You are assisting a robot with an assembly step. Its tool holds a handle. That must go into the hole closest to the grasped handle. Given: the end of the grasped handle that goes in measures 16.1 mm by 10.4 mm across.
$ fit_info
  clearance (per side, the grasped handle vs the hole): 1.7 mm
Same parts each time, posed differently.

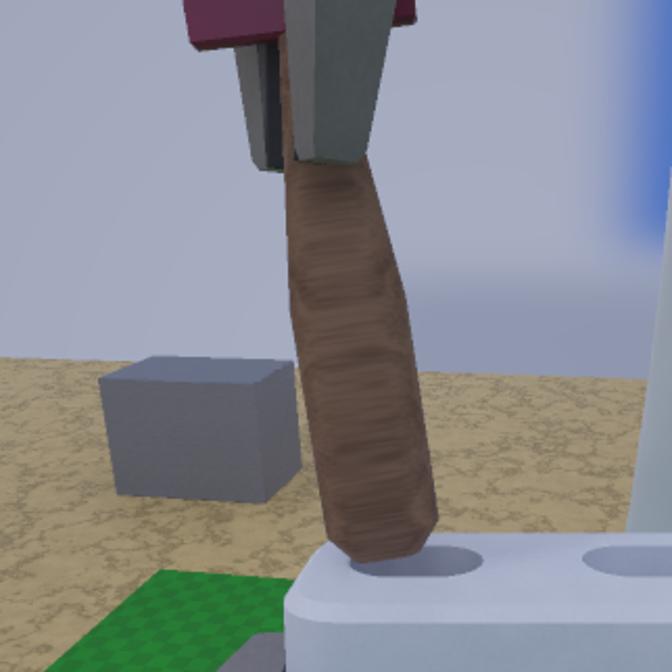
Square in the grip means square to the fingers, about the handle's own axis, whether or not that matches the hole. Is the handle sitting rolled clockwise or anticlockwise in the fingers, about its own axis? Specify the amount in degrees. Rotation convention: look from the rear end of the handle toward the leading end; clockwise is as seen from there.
clockwise, 29 degrees
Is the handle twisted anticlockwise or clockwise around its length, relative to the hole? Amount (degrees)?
anticlockwise, 4 degrees
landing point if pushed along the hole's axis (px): [387, 566]
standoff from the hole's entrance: 2 mm

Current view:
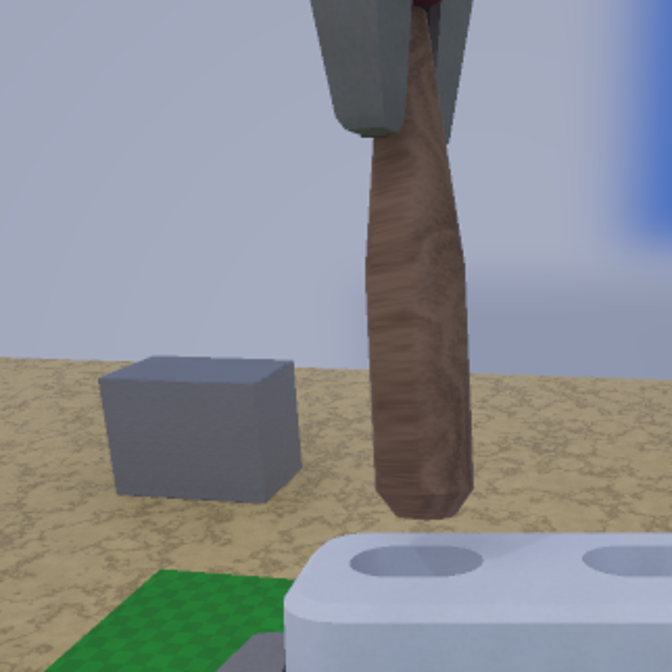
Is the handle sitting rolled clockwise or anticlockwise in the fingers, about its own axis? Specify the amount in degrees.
clockwise, 20 degrees
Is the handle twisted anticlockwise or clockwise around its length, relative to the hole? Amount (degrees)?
clockwise, 41 degrees
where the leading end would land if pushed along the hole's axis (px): [425, 556]
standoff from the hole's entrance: 6 mm
